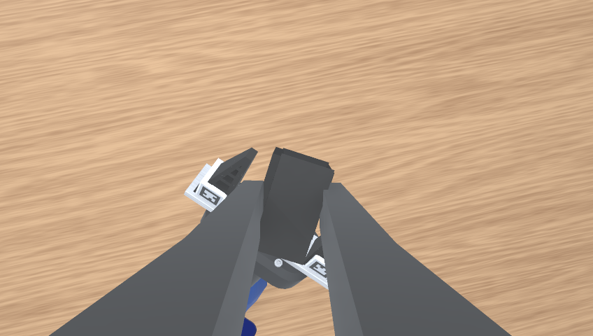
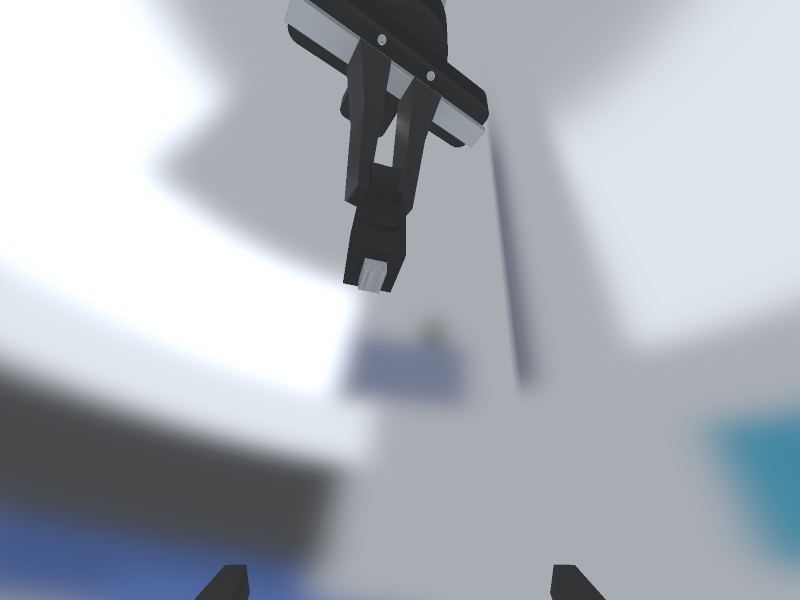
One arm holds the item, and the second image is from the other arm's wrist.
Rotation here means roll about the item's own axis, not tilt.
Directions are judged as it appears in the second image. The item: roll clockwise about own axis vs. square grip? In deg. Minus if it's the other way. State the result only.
-16
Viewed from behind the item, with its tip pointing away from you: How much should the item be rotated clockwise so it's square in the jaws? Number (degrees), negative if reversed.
-16
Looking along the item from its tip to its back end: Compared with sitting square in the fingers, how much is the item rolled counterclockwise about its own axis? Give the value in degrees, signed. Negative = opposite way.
+16
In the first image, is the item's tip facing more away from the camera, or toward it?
away
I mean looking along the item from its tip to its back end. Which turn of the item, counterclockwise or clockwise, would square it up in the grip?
clockwise
